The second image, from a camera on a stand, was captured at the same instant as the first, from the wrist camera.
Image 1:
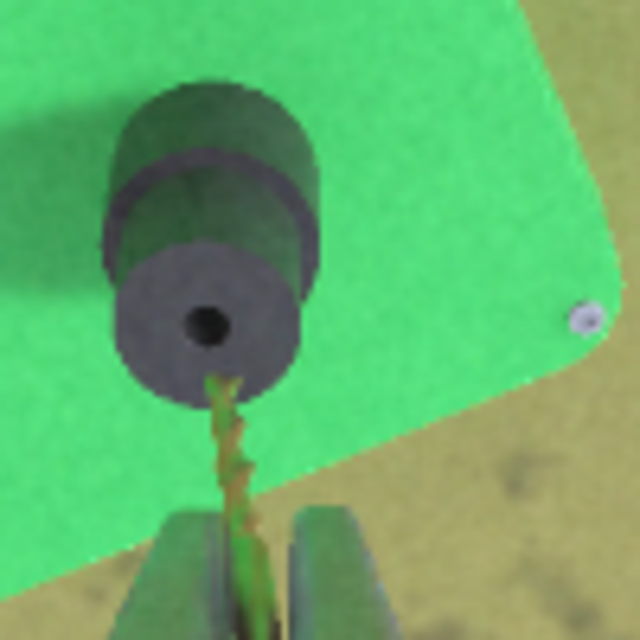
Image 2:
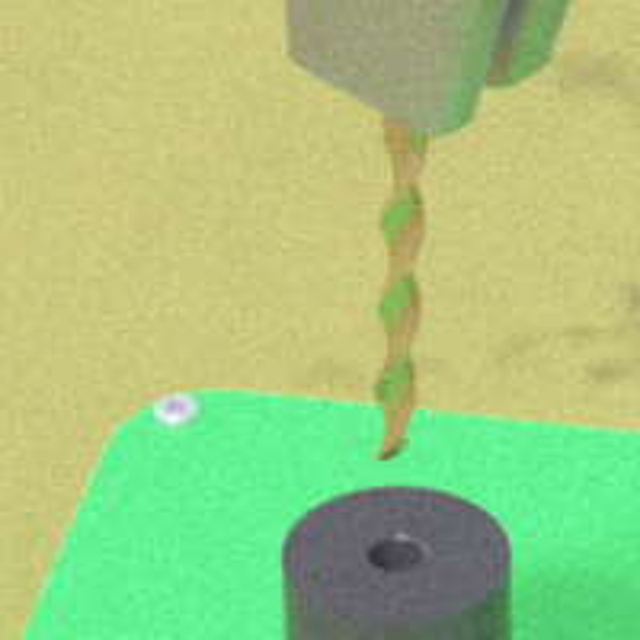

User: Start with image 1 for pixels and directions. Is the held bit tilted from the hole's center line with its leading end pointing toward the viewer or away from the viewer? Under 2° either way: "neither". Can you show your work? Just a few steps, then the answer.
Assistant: If it were straight, the held bit would be seen about 32° from end-on
It's seen about 25° from end-on
Its rear end leans 32 - 25 = 7° toward the viewer, so its leading end points away from the viewer
Answer: away

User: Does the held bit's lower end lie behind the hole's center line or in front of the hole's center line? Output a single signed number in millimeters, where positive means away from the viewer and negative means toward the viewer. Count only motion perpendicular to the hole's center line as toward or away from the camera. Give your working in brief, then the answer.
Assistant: Image 1: leading end at [223, 381], hole at [206, 328]
Image 2: leading end at [392, 450], hole at [396, 553]
Let g be the gap along the axis, d the offset away from image 1's camera, and s the offset to the right in image 1
s ≈ 1.8 mm
In image 1 it looks 4.6 mm out along the axis: 0.51 g + 0.86 d - 0.01 s = 4.6
In image 2 it looks 7.8 mm out along the axis: 0.8 g + 0.41 d - 0.44 s = 7.8
Solving: g = 11.5 mm, d = -1.4 mm
Answer: -1.4

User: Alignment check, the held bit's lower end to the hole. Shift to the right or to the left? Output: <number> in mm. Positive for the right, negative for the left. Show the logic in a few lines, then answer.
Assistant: Leading end at [223, 381], hole at [206, 328]
Gap along the axis ≈ 11.5 mm
Pushed straight in, it lands at [226, 315]
Its miss has a component of 19.3 px to the right
Scale that way ≈ 10.66 px/mm
Offset = 19.3 / 10.66 = 1.8 mm
Answer: -1.8

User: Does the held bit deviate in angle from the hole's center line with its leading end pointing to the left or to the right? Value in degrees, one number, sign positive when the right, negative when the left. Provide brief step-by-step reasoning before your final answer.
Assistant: Leading end at [223, 381]
30 mm back along its center line: [246, 546]
If it were straight, that would be at [214, 587]
The difference has a component of 29.5 px to the right
At about 12.95 px/mm, that's 29.5 / 12.95 = 2.3 mm
Its rear end leans asin(2.3 / 30) = 4° that way, so its leading end points to the left
Answer: -4
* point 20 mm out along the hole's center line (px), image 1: [199, 447]
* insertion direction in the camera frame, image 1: [0.00, -0.66, 0.75]
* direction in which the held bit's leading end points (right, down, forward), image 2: [-0.04, 0.74, 0.67]
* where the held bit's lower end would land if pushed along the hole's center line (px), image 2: [394, 571]
